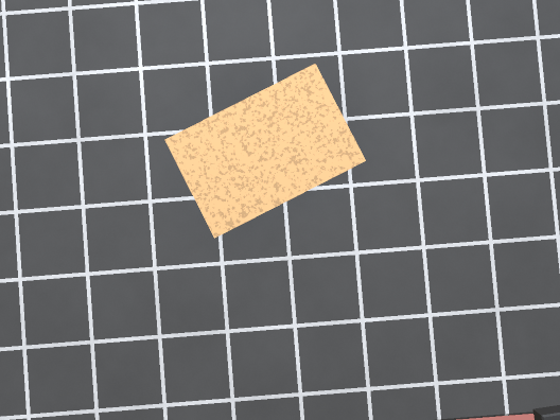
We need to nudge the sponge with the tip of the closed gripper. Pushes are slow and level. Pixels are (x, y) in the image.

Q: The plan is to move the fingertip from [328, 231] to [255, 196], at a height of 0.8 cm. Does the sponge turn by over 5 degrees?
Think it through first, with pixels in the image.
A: In the image, it goes mostly left.
The center of mass is at [264, 152].
The push's line passes below the center of mass.
Pushing left, below the center of mass, turns it clockwise.
Answer: Yes
